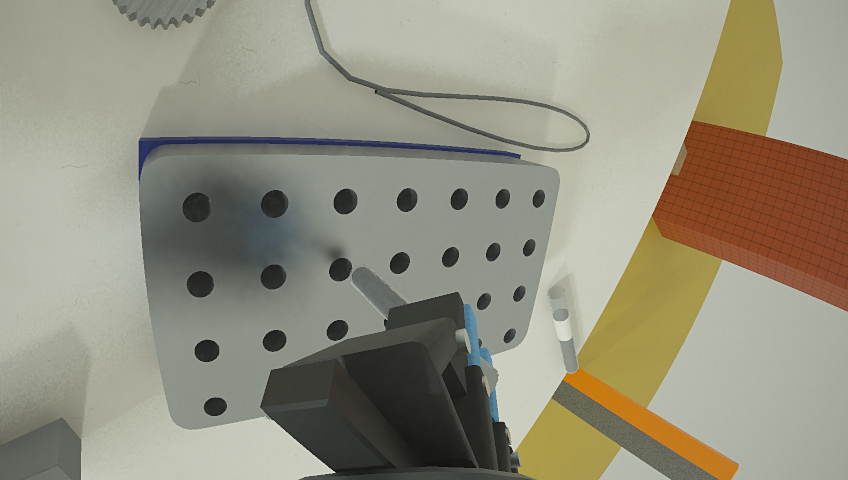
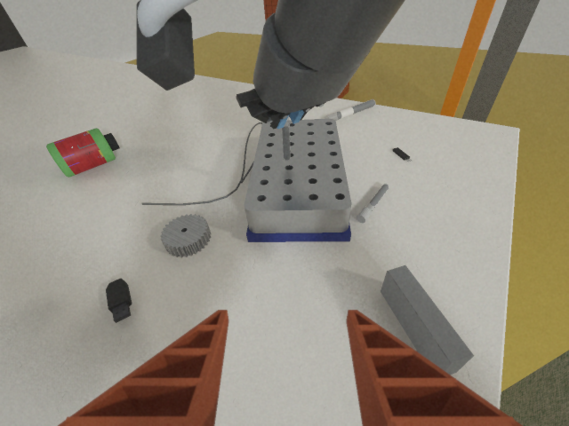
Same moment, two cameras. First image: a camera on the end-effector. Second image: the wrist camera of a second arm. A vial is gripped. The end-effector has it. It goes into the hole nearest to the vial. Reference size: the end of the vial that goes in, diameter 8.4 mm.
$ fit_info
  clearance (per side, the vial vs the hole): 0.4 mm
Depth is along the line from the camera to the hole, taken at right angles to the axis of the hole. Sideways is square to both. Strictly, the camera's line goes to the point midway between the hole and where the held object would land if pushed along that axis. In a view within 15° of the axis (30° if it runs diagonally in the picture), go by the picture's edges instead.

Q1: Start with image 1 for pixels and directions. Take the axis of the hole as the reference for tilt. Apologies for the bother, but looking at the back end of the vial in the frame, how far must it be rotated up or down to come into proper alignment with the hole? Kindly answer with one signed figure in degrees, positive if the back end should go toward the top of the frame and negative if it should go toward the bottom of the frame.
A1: +2°
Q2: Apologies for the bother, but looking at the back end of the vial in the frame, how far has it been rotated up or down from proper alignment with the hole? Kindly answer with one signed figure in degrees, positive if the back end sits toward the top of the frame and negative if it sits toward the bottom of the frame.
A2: -2°
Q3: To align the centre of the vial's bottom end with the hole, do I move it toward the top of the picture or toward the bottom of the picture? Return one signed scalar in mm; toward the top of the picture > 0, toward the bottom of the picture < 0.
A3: -3.0
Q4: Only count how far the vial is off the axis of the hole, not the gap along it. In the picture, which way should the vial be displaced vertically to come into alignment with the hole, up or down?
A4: Down
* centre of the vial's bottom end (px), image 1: (359, 274)
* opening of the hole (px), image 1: (340, 269)
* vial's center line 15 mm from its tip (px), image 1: (379, 293)
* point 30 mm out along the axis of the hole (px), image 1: (380, 305)
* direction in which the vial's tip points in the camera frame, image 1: [-0.53, -0.33, 0.78]
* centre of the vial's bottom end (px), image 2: (287, 158)
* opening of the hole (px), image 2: (289, 167)
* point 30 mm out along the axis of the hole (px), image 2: (287, 143)
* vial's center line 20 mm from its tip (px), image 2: (286, 142)
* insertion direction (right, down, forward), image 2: [0.07, 0.73, 0.68]
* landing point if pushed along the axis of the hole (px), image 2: (287, 166)
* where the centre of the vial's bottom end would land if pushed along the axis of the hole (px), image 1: (347, 264)
